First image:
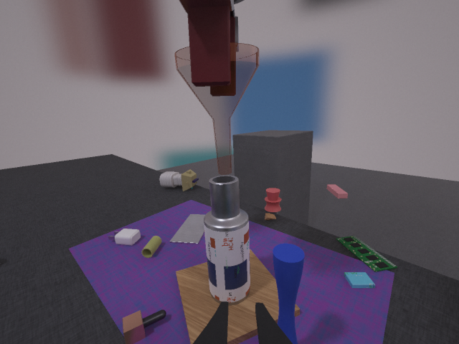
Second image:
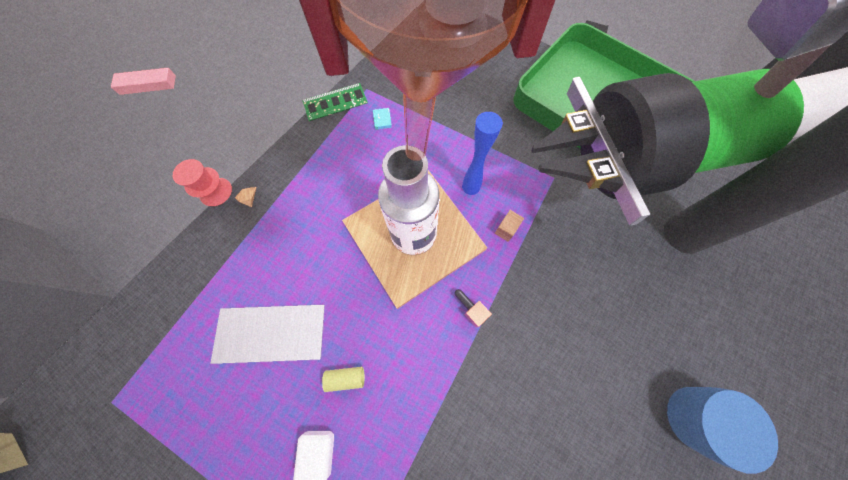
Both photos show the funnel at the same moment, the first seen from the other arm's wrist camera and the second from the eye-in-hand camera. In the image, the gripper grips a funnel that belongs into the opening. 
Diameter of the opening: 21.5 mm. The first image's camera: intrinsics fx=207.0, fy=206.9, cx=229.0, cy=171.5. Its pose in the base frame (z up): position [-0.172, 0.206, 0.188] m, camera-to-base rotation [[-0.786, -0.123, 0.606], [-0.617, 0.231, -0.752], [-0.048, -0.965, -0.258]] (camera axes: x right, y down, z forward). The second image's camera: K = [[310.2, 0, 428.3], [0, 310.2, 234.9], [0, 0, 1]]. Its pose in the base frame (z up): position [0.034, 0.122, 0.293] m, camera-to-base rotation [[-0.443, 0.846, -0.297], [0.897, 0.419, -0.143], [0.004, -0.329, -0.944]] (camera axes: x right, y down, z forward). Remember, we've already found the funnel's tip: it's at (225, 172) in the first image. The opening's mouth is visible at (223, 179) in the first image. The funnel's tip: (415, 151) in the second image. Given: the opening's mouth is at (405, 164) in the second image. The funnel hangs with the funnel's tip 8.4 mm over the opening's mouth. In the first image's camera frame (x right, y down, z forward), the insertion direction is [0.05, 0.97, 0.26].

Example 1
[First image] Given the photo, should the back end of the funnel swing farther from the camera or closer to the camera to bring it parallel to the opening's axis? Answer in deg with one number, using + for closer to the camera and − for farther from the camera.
-4

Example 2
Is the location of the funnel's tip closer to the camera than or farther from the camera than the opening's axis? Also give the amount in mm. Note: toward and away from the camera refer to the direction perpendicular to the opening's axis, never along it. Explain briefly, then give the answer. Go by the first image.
The first image: bottom at (225, 172), opening at (223, 179)
The second image: bottom at (415, 151), opening at (405, 164)
Let g be the gap along the axis, d the offset away from the first image's camera, and s the offset to the right in the first image
s ≈ 1.5 mm
In the first image it looks 5.9 mm out along the axis: 0.96 g + 0.29 d = 5.9
In the second image it looks 7.1 mm across the axis (right is positive): -0.99 d - 0.11 s = 7.1
Solving: g = 8.4 mm, d = -7.3 mm
So: closer, 7.3 mm
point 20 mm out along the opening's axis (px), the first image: (222, 158)
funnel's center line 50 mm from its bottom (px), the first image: (221, 114)
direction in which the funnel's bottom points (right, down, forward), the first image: [0.06, 0.94, 0.33]
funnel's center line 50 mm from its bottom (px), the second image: (420, 82)
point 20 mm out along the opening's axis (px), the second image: (402, 144)
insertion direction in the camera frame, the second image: [0.00, 0.33, 0.94]
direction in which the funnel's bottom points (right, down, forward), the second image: [-0.08, 0.34, 0.94]
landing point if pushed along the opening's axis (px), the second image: (416, 159)
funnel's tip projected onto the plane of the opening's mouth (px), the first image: (225, 181)

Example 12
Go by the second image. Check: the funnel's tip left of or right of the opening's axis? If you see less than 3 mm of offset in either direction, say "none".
right

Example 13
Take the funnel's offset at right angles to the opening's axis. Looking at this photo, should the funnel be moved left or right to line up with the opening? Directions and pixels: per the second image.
It should be moved left.

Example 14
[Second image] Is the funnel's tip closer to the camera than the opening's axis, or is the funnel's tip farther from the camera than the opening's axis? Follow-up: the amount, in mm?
farther, 2.5 mm
